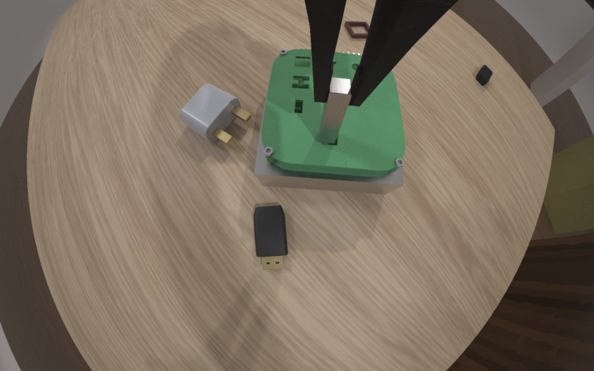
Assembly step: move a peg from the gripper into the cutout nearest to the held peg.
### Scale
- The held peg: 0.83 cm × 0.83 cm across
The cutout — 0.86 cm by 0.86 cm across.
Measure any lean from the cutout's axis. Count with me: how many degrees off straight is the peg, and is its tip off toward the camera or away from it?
2.4 degrees, toward the camera.
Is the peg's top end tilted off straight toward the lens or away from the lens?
Away from the lens, 2.4 degrees.
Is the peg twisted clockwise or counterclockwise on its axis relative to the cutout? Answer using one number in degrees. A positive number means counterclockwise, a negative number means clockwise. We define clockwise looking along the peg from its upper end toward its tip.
0.0
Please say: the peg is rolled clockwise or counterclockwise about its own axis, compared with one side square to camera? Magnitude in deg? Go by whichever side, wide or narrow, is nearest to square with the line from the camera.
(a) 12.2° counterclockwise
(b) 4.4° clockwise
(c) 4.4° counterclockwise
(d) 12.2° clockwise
a
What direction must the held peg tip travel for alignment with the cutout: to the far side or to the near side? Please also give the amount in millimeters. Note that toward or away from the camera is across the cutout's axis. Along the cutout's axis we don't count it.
1 mm to the far side
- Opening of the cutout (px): (329, 137)
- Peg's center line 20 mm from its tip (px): (332, 115)
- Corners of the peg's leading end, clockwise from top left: (319, 128), (334, 130), (334, 143), (318, 142)
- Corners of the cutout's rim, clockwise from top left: (322, 129), (337, 131), (337, 145), (321, 143)
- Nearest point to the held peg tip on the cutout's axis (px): (330, 136)
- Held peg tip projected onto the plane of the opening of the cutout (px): (326, 137)
